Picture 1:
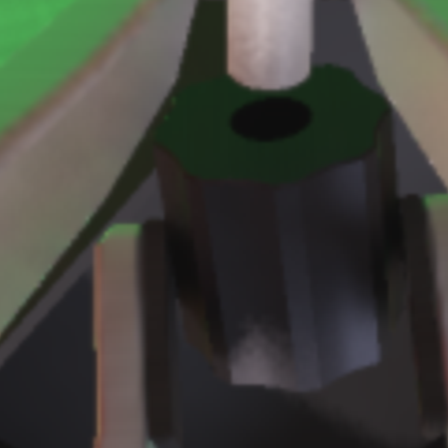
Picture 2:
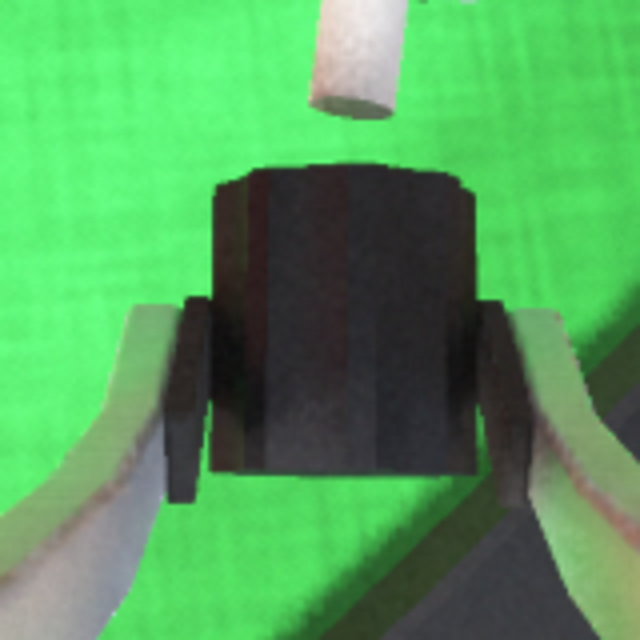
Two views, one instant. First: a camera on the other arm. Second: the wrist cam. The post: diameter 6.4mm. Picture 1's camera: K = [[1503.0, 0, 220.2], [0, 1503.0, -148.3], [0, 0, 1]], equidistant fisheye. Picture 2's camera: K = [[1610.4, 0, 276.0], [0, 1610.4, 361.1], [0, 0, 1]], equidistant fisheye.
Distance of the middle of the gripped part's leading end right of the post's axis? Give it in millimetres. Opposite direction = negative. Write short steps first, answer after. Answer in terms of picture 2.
Leading end at (345, 189), post at (351, 108)
Gap along the axis ≈ 5.7 mm
Pushed straight on, it lands at (354, 114)
Its miss has a component of 4.3 px right
Scale that way ≈ 13.6 px/mm
Offset = 4.3 / 13.6 = 0.3 mm
Final answer: 0.3
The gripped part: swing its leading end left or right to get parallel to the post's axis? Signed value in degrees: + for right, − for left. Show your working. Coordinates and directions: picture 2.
Leading end at (345, 189)
20 mm back along its center line: (343, 462)
If it were straight, that would be at (309, 460)
The difference has a component of 33.4 px right
At about 13.87 px/mm, that's 33.4 / 13.87 = 2.4 mm
Its tail end leans asin(2.4 / 20) = 7° that way, so its leading end points left
Final answer: 7
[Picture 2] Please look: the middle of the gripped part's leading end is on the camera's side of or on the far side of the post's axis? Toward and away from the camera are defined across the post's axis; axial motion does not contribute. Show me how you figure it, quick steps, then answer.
Picture 2: leading end at (345, 189), post at (351, 108)
Picture 1: leading end at (271, 118), post at (268, 67)
Let g be the gap along the axis, d the offset away from picture 2's camera, and s the offset to the right in picture 2
s ≈ 0.3 mm
In picture 2 it looks 6.0 mm out along the axis: 0.97 g + 0.24 d = 6.0
In picture 1 it looks 4.1 mm out along the axis: 0.86 g - 0.51 d - 0.02 s = 4.1
Solving: g = 5.8 mm, d = 1.7 mm
Final answer: far side
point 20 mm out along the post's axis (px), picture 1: (264, 271)
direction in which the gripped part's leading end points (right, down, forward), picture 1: [-0.12, -0.92, -0.37]
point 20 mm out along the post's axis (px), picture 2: (315, 379)
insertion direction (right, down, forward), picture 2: [0.13, -0.99, 0.08]
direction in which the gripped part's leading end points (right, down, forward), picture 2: [0.01, -1.00, 0.10]
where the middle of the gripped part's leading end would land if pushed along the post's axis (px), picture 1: (272, 56)
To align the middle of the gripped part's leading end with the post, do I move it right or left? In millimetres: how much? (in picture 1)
0.3 mm left
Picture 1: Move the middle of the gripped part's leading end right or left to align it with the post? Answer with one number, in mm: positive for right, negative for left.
-0.3
